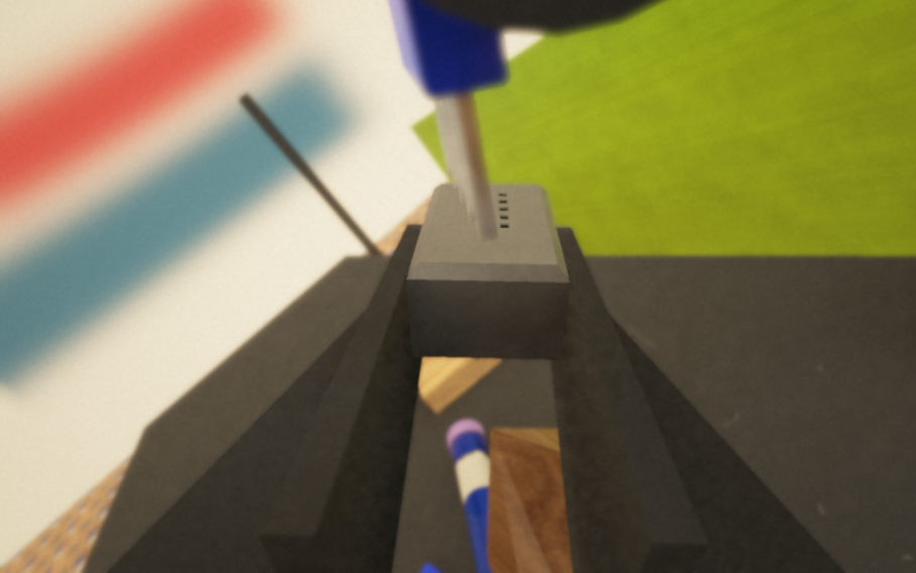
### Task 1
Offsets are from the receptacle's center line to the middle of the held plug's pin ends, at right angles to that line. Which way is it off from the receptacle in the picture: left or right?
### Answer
Left
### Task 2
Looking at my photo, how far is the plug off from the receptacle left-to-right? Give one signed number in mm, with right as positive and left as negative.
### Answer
-3.8 mm
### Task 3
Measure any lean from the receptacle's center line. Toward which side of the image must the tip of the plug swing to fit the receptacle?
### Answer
Left
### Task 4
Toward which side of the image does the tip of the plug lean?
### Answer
Right
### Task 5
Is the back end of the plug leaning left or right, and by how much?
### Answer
Left, 10°
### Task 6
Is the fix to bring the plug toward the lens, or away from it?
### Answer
Away from the lens, 43.4 mm.
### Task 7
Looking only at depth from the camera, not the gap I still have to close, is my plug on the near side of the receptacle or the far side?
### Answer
It's on the near side.
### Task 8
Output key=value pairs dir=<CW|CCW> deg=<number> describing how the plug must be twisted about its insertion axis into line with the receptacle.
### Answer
dir=CW deg=13
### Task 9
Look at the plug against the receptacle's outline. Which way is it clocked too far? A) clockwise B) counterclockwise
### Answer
B
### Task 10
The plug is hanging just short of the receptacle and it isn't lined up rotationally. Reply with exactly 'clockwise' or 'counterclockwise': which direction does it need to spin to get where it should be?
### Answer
clockwise
